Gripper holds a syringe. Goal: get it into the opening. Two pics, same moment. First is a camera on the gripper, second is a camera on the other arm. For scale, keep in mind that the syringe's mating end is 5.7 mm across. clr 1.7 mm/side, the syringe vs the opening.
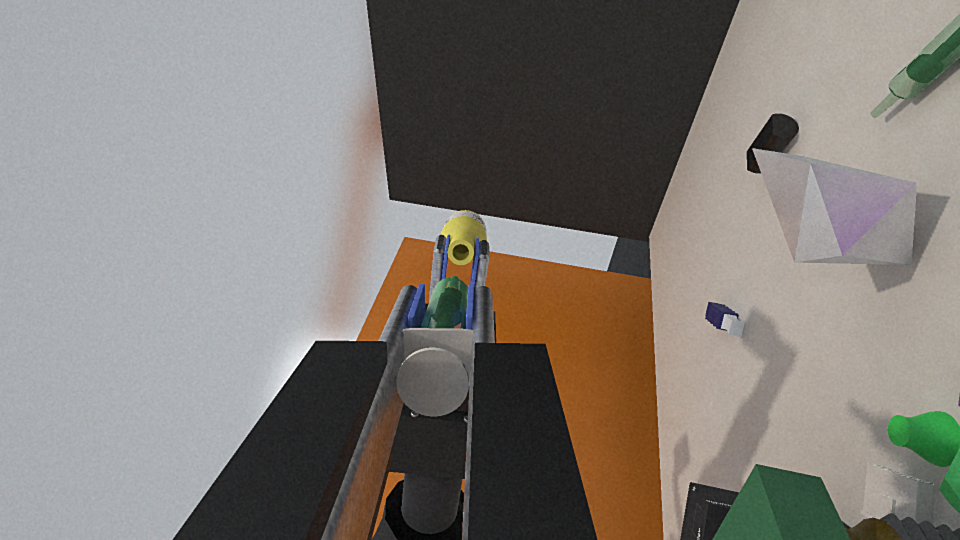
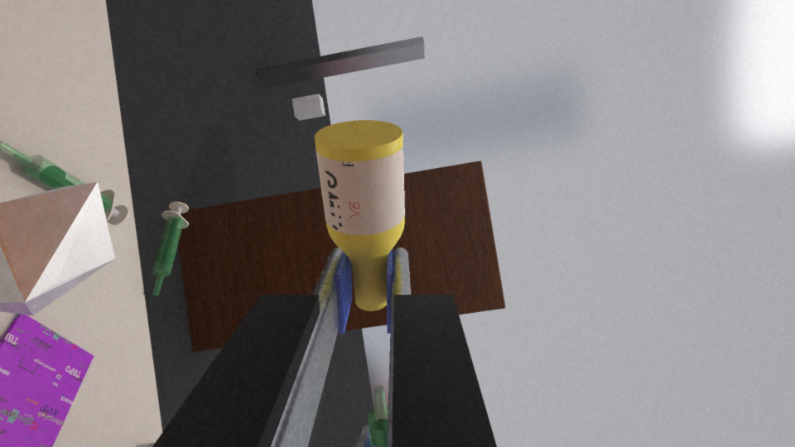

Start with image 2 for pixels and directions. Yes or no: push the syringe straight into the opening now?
Yes. It's lined up and straight, so slide it straight in.
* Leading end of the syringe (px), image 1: (454, 281)
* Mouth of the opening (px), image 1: (460, 252)
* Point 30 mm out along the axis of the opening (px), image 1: (458, 265)
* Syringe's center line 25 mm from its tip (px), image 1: (451, 298)
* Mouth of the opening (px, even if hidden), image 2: (372, 299)
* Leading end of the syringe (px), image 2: (379, 388)
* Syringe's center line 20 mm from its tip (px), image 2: (381, 414)
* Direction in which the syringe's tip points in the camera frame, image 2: [-0.03, -0.86, -0.51]
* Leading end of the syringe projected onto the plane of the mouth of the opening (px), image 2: (372, 301)
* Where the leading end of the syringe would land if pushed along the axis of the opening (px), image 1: (460, 254)
